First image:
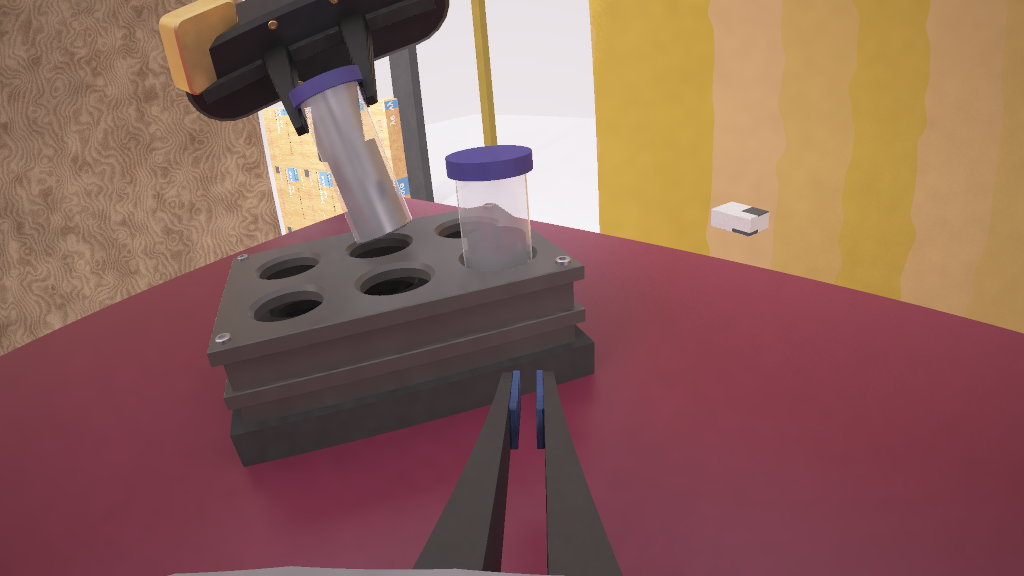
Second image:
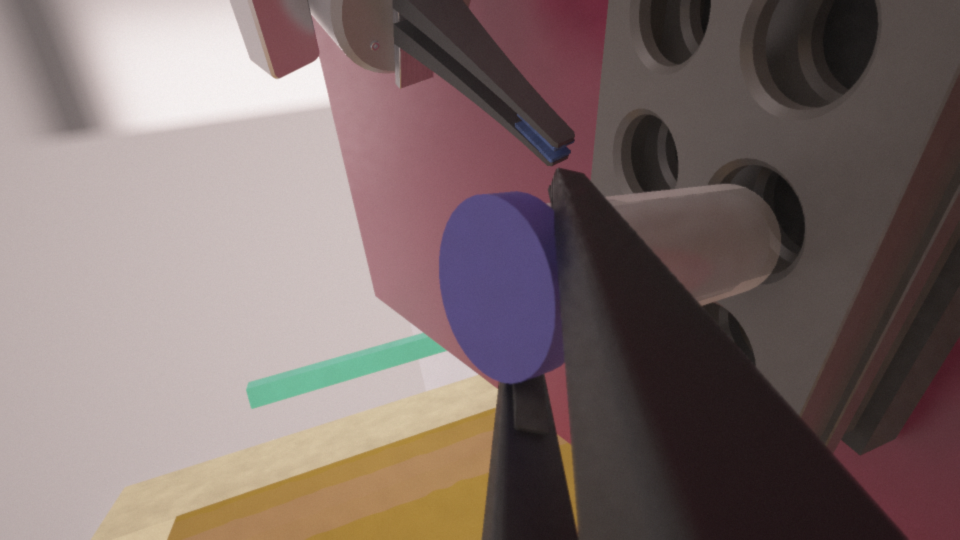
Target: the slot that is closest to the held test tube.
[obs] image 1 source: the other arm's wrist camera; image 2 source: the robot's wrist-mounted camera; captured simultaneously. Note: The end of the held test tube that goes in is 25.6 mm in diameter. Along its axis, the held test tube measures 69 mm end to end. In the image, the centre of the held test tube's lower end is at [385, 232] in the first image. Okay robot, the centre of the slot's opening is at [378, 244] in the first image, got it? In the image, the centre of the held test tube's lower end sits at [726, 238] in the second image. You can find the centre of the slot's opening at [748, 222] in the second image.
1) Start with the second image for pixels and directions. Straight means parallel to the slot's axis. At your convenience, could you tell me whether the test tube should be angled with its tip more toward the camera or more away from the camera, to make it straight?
Toward
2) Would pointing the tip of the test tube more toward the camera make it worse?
No
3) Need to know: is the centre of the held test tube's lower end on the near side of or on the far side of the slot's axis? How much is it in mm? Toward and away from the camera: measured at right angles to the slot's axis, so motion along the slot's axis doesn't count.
2.6 mm to the far side
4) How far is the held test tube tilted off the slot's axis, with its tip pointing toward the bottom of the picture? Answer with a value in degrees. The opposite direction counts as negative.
+2.1
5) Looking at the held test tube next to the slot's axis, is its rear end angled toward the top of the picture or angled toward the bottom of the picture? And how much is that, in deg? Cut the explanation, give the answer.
2.1° up
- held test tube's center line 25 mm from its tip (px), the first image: [362, 177]
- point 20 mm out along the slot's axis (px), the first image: [371, 199]
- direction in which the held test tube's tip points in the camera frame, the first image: [0.35, 0.89, 0.29]
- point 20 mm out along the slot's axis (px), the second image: [678, 241]
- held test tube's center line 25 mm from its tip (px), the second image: [659, 253]
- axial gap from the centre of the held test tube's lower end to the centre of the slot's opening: 4.9 mm
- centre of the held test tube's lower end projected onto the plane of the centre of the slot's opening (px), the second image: [742, 234]
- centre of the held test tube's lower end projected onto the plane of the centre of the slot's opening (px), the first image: [387, 243]
